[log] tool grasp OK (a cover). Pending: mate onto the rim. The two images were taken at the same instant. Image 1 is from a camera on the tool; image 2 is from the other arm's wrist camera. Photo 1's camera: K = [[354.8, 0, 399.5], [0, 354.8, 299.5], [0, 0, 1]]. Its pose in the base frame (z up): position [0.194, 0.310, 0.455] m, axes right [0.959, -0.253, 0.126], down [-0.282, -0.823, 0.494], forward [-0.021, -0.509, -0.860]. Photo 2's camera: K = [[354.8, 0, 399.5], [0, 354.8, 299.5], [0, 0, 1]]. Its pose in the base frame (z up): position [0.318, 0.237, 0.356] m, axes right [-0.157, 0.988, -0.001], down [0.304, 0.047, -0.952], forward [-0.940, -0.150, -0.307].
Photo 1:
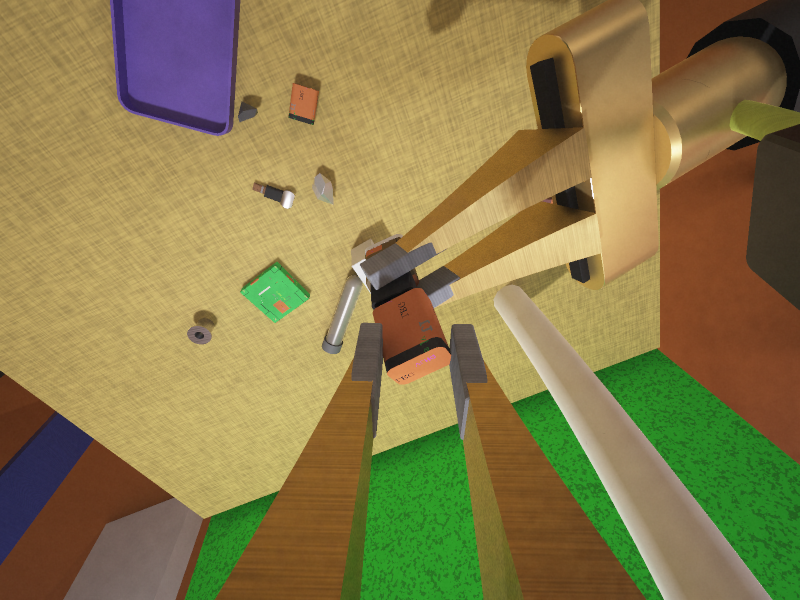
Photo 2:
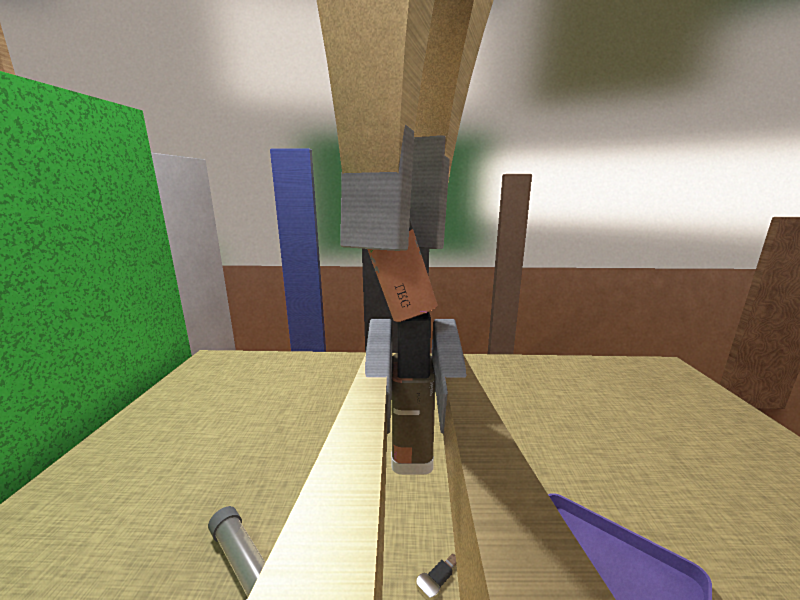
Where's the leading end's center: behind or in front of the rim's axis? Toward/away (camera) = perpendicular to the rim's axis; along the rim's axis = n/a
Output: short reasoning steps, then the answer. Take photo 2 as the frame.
Photo 2: leading end at (412, 305), rim at (413, 311)
Photo 1: leading end at (401, 307), rim at (396, 305)
Let g be the gap along the axis, d the offset away from photo 2's camera, and s the offset to the right in photo 2
s ≈ -0.4 mm
In photo 2 it looks 2.1 mm out along the axis: 0.95 g + 0.31 d = 2.1
In photo 1 it looks 2.4 mm across the axis (right is positive): -0.97 d - 0.24 s = 2.4
Solving: g = 3.0 mm, d = -2.4 mm
Final answer: in front

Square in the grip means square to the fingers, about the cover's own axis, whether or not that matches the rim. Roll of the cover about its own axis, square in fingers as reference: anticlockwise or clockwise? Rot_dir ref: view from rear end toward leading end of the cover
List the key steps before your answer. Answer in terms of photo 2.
Across its leading end, its midline runs from (391, 313) to (432, 298)
Square in the fingers, that would run from (393, 309) to (432, 301)
So it's rolled about 26° anticlockwise
Final answer: anticlockwise

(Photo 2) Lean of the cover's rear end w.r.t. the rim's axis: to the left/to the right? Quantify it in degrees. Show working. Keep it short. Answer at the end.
Leading end at (412, 305)
20 mm back along its center line: (395, 256)
If it were straight, that would be at (412, 253)
The difference has a component of 17.5 px to the left
At about 2.71 px/mm, that's 17.5 / 2.71 = 6.5 mm
Its rear end leans asin(6.5 / 20) = 19° that way, so its leading end points to the right
Final answer: left, 19 deg

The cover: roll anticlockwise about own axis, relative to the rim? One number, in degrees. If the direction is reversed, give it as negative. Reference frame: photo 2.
+6
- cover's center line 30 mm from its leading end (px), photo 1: (418, 360)
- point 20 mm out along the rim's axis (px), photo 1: (400, 329)
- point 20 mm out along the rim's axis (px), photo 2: (413, 260)
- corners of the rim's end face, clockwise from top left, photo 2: (397, 303), (427, 303), (431, 320), (397, 320)
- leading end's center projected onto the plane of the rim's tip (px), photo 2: (412, 313)
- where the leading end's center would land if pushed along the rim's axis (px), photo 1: (401, 304)
